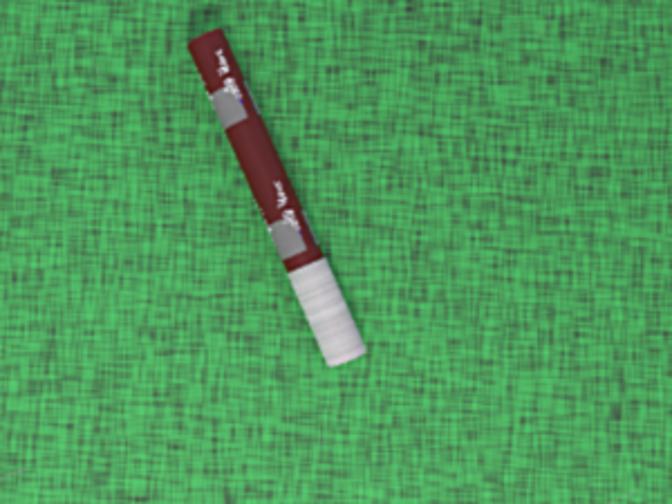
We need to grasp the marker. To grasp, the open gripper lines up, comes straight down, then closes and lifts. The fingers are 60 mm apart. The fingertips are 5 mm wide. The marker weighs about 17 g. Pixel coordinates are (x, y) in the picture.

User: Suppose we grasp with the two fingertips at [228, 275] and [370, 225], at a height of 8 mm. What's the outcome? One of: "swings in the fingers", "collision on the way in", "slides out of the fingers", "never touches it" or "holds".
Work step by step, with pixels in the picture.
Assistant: Way in: clear.
The fingers overlap it by 9 mm from their tips.
Width at the pads: 16 mm
Once gripped, the pads press on it head-on.
Weight: about 17 g
Center of mass: [275, 197], 23 mm horizontally from the middle of where it's gripped
The pads can hold that.
Answer: holds
